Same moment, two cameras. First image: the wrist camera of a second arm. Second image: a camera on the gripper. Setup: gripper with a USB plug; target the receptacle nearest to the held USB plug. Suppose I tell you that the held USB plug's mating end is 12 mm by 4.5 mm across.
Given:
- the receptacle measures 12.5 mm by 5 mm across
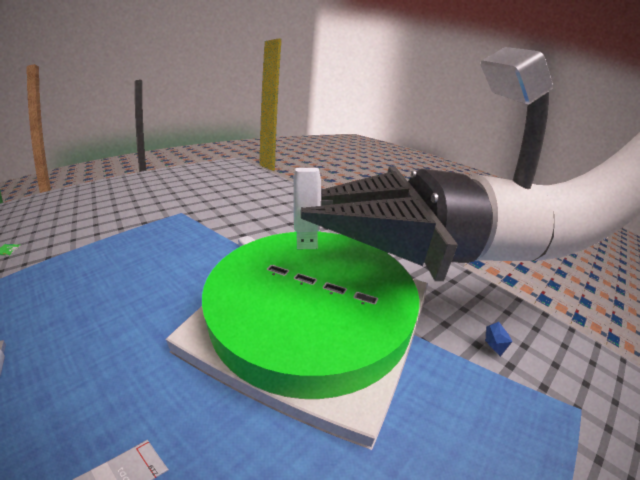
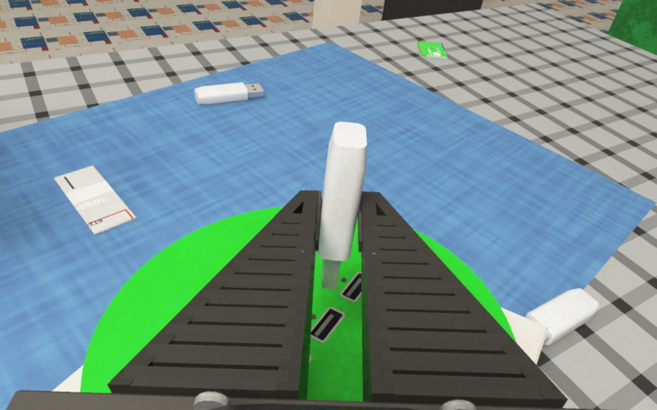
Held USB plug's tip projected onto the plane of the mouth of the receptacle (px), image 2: (327,325)
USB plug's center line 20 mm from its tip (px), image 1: (306,215)
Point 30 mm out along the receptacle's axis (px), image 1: (305,237)
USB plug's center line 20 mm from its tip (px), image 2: (337,221)
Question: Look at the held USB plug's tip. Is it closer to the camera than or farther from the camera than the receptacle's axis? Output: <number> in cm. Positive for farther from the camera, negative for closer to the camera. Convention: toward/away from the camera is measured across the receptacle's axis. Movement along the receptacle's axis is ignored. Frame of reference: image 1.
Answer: +0.02
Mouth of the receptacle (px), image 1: (305,279)
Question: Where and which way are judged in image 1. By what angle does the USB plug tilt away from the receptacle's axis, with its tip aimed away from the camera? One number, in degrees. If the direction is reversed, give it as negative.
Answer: -5
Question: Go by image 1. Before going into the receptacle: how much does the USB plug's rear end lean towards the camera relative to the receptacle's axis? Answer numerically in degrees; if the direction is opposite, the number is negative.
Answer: -5
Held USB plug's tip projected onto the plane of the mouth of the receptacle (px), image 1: (306,278)
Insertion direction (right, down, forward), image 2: [-0.02, 0.80, 0.60]
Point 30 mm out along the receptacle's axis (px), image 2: (329,255)
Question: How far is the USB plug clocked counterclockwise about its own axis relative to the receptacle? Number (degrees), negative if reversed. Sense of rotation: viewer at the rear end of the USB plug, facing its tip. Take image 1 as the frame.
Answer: +30
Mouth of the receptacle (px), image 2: (326,324)
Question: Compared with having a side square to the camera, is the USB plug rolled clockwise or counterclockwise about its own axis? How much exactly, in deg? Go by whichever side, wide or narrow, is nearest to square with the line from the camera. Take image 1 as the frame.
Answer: 3° counterclockwise
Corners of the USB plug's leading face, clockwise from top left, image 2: (322,259), (337,261), (336,290), (320,288)
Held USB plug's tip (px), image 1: (306,247)
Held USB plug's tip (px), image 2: (329,274)
